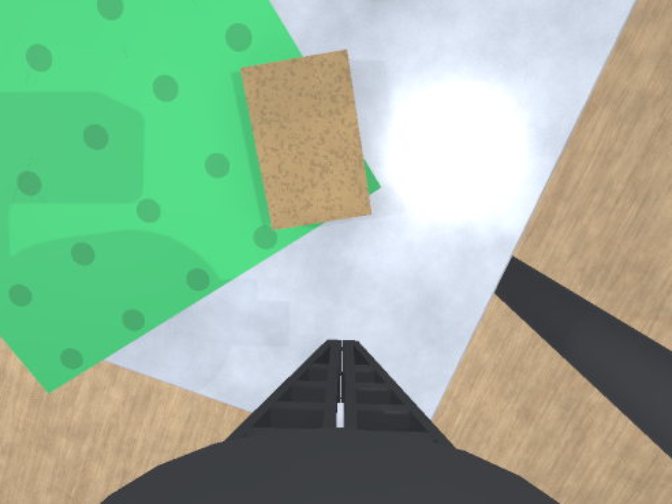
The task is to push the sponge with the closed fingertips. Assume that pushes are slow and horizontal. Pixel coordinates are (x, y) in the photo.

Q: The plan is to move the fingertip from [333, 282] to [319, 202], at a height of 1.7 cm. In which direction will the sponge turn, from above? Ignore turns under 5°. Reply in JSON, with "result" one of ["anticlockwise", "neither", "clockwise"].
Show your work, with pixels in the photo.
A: In the photo, it goes mostly up.
The center of mass is at [310, 144].
The push's line passes through the center of mass.
Pushing up, through the center of mass, slides it with almost no turn.
Answer: {"result": "neither"}
